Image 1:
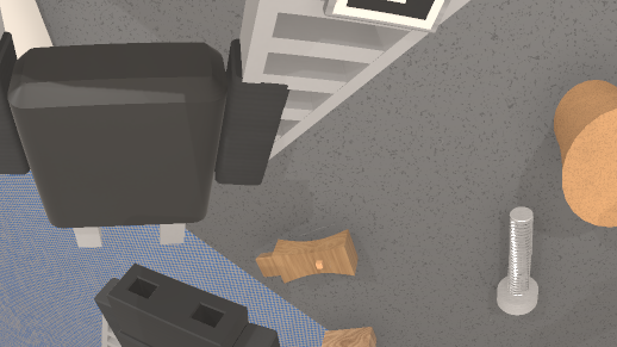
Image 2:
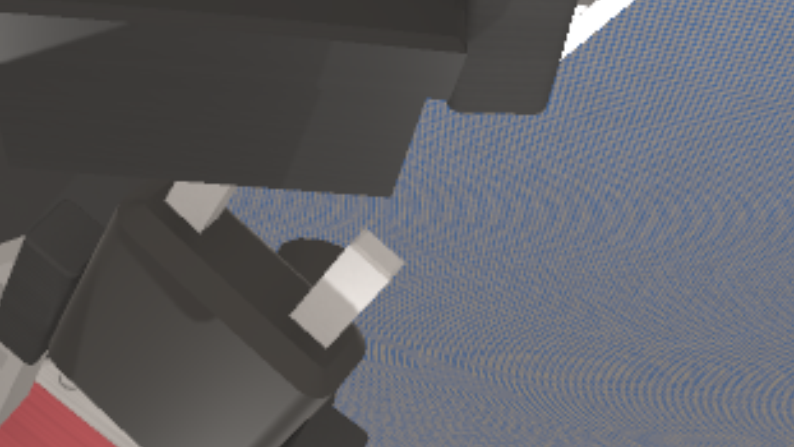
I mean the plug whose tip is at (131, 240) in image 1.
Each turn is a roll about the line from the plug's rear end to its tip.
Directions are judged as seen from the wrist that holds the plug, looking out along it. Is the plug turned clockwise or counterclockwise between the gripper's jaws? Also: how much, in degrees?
6° counterclockwise

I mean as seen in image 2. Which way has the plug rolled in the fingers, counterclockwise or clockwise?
clockwise

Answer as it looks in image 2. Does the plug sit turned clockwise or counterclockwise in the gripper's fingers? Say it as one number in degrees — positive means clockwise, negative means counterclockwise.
6
